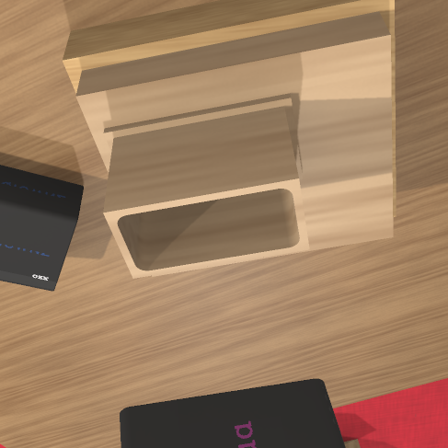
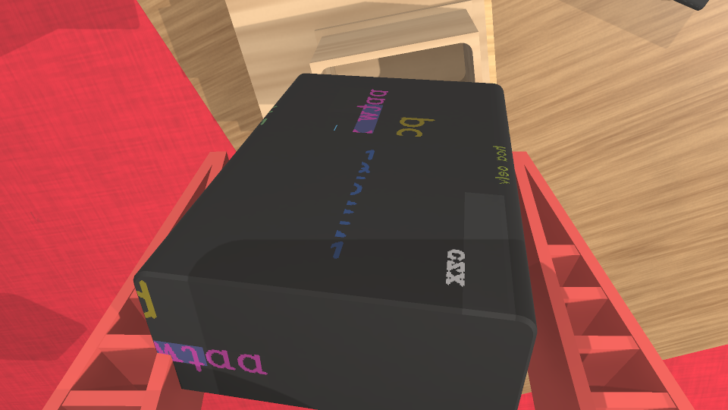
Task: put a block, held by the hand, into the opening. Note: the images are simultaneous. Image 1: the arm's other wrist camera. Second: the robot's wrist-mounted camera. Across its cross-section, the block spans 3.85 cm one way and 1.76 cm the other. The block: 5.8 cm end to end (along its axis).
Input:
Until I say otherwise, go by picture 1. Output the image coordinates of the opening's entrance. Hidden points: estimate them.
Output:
(210, 232)
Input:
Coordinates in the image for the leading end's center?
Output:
(223, 416)
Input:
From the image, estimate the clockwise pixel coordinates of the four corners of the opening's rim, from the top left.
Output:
(113, 217), (291, 186), (301, 245), (138, 272)
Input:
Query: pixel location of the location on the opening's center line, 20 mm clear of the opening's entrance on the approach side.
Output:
(213, 300)
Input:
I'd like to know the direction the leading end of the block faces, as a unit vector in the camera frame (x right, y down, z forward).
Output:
[-0.17, -0.65, 0.74]
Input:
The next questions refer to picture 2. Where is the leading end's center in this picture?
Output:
(396, 122)
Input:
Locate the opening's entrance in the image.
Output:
(399, 90)
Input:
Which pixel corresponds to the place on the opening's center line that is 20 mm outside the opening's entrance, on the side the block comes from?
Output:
(399, 120)
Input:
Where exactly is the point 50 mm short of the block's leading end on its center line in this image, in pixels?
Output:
(342, 305)
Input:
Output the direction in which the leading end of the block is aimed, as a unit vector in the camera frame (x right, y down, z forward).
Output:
[0.17, -0.54, 0.82]
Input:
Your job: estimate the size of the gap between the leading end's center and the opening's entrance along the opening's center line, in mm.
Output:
41.4 mm
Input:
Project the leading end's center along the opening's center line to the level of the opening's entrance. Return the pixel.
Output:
(395, 59)
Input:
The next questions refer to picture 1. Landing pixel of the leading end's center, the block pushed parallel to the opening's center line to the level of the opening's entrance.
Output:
(215, 256)
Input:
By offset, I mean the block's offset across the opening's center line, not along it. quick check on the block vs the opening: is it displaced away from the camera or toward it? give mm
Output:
away from the camera, 8.6 mm
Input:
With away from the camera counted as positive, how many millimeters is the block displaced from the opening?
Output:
8.6 mm
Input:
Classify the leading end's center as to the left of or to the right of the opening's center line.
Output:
Right
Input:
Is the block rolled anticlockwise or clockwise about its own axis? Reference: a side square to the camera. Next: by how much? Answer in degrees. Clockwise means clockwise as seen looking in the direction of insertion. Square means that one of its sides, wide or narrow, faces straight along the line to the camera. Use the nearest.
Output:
Clockwise, 5.3°
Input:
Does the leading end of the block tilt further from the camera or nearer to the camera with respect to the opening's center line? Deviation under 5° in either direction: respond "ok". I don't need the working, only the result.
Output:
ok
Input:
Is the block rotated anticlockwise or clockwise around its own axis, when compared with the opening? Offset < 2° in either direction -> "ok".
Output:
Clockwise
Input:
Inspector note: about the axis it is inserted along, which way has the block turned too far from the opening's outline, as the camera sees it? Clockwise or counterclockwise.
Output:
clockwise
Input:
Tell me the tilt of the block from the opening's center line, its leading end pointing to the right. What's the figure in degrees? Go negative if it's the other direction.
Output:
-7.1
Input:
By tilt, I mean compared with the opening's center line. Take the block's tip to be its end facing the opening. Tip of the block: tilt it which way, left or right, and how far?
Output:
7.1° to the right
